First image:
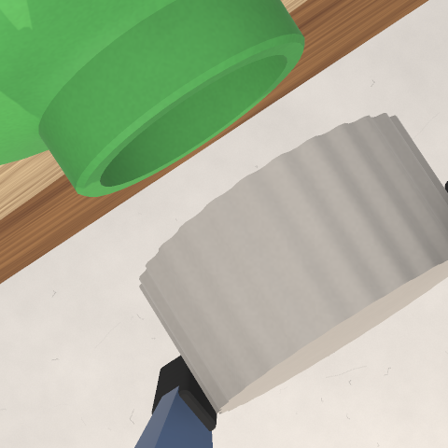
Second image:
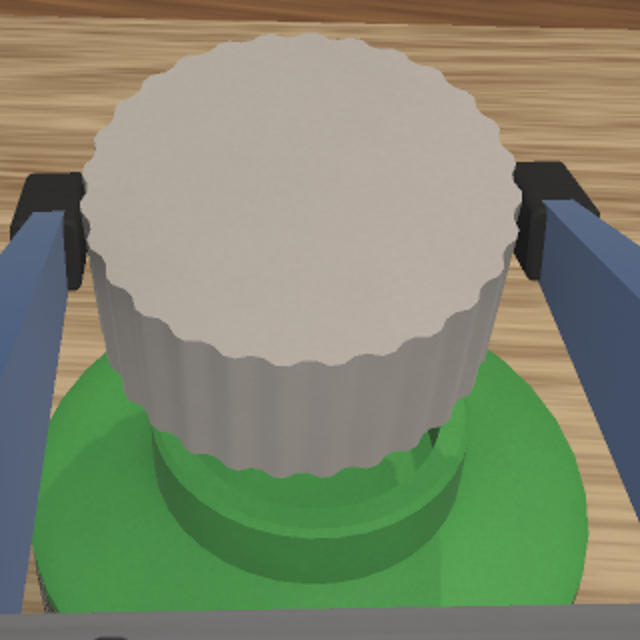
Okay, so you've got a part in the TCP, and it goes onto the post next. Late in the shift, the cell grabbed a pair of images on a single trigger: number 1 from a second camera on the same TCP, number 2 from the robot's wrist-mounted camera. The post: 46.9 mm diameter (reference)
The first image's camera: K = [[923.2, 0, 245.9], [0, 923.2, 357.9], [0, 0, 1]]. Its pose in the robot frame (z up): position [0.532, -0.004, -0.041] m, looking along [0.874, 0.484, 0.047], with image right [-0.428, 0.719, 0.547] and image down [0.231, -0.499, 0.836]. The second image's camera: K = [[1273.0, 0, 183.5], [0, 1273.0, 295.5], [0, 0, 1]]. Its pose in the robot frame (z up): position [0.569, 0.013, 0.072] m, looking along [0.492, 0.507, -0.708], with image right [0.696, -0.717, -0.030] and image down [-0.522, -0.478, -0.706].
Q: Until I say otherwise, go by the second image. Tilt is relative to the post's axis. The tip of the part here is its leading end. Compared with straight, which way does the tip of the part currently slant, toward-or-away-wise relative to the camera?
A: Away from the camera
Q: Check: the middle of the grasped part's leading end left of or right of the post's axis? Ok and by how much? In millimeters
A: Left, 2.9 mm
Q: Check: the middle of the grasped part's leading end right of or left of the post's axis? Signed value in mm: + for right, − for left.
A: -2.9
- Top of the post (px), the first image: (194, 123)
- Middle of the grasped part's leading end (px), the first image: (269, 209)
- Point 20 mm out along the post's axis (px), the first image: (257, 221)
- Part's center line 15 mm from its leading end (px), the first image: (316, 281)
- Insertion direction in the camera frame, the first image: [-0.55, -0.84, -0.05]
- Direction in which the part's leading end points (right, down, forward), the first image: [-0.53, -0.84, 0.10]
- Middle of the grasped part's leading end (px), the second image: (293, 306)
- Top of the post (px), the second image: (309, 400)
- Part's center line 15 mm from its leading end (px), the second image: (296, 237)
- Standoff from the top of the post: 19.5 mm
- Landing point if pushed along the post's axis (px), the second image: (289, 399)
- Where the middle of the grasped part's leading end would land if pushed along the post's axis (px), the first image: (208, 113)
